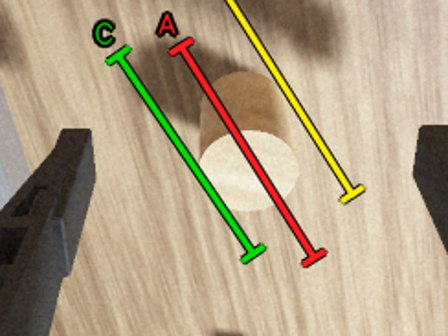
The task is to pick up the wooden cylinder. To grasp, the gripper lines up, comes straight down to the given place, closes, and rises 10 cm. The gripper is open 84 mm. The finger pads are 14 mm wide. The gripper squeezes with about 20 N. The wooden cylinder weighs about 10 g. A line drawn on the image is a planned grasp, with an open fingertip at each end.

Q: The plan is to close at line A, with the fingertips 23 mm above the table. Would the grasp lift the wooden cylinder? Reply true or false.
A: true
